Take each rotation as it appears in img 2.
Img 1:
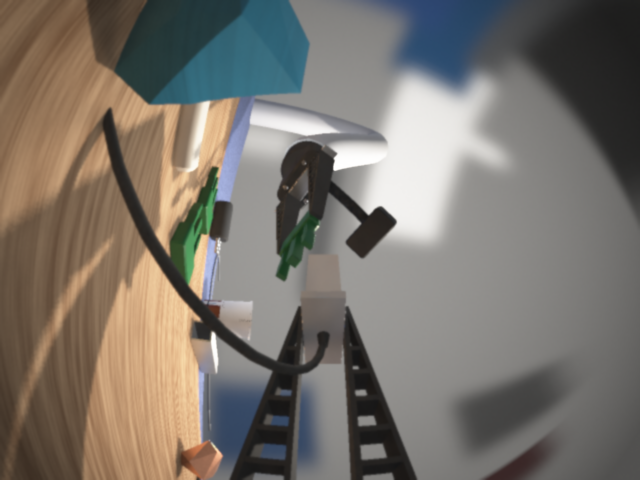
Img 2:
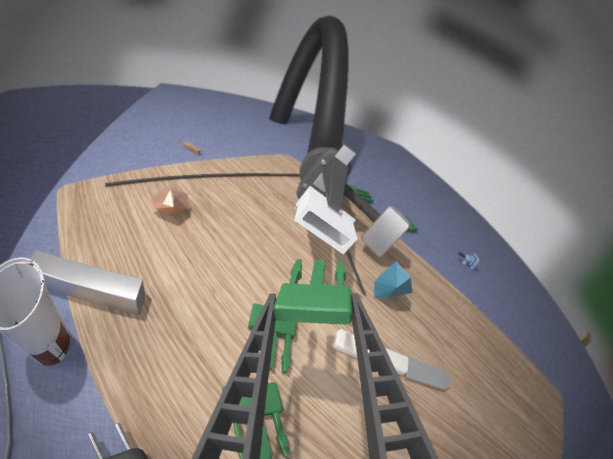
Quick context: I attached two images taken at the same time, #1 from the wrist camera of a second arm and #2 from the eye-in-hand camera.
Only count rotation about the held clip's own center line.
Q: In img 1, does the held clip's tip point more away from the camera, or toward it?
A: toward
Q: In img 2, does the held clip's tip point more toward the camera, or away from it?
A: away
